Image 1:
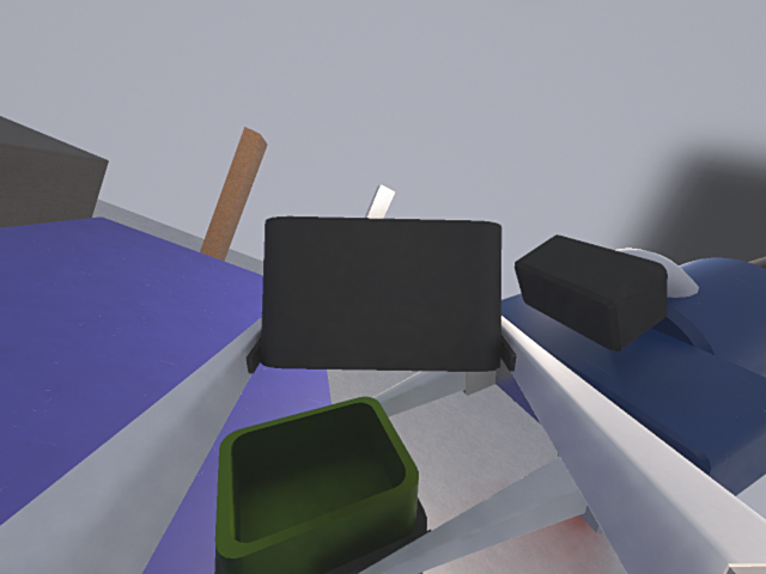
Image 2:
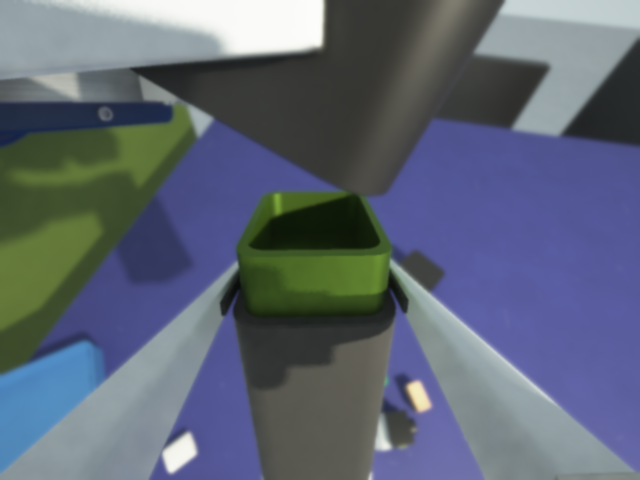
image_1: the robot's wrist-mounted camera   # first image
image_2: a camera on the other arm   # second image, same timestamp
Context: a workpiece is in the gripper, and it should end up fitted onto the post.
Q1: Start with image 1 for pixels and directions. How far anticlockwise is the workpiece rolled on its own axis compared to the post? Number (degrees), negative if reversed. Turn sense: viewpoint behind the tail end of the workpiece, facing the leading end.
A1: -22
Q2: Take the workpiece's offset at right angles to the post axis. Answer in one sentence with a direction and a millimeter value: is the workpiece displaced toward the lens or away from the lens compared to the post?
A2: It is displaced 5 mm away from the lens.
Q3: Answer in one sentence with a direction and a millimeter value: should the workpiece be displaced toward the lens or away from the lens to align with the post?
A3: It should be displaced 5 mm toward the lens.
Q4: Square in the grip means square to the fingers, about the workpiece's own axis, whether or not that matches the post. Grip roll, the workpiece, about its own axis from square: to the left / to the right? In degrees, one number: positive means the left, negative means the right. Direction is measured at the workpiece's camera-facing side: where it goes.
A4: -1
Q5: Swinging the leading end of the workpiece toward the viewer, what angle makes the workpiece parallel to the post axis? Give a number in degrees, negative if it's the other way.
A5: -24
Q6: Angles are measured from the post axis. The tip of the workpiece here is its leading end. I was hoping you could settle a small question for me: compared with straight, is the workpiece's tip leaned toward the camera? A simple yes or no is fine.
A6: Yes
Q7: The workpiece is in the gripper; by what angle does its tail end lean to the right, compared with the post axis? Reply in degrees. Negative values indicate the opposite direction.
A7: 4
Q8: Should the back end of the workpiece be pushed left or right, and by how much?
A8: Left, 4°
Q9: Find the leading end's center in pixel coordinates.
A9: [380, 354]
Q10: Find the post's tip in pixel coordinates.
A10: [315, 457]
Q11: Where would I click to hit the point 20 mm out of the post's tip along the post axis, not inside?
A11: [310, 404]
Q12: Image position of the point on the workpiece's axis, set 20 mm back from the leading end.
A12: [381, 284]
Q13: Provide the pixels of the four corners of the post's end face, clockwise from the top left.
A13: [219, 434], [374, 393], [427, 484], [213, 568]
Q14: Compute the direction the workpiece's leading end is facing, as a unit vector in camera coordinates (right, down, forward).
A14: [-0.02, 1.00, -0.04]
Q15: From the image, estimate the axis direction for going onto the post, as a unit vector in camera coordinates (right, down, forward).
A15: [-0.01, 0.93, 0.38]
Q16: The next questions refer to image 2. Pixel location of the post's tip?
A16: [313, 215]
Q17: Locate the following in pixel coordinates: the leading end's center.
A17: [310, 111]
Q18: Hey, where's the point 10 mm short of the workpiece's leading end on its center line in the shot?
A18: [329, 60]
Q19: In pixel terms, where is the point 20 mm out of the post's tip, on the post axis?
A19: [313, 152]
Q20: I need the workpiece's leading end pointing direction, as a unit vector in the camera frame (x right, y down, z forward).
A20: [-0.38, 0.74, 0.55]
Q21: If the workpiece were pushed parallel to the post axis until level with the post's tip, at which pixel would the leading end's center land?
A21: [312, 244]
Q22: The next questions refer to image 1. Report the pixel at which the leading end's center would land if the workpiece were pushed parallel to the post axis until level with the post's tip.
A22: [379, 438]
